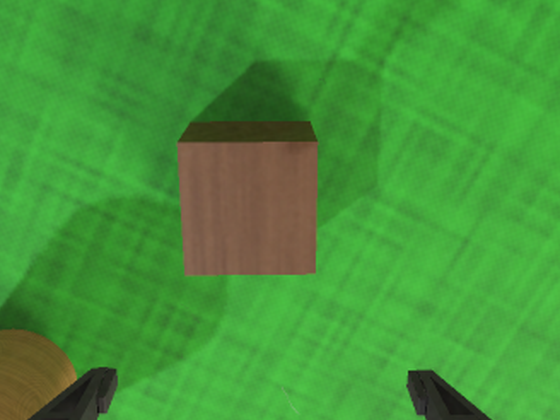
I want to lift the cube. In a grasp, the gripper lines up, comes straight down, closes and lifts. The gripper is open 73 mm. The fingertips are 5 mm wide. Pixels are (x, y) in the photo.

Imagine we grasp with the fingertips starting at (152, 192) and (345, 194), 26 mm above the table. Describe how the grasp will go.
It's held firmly, and lifts cleanly.
